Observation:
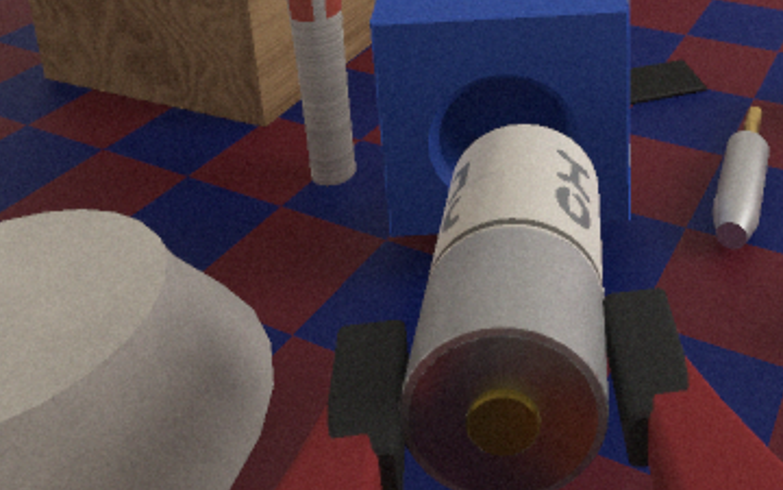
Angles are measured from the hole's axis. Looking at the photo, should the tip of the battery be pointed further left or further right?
It should be pointed further left.

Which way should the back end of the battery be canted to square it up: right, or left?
It should be canted right.

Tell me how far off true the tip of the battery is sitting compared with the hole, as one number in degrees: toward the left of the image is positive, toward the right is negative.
-4.0°

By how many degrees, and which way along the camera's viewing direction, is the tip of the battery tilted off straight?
3.6° away from the camera

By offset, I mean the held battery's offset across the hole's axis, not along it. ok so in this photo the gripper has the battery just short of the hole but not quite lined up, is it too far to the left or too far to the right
too far to the right

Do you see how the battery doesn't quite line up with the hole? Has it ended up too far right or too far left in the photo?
It's ended up too far right.

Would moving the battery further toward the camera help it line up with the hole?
No

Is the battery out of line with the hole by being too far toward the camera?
Yes

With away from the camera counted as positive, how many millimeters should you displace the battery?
4.6 mm
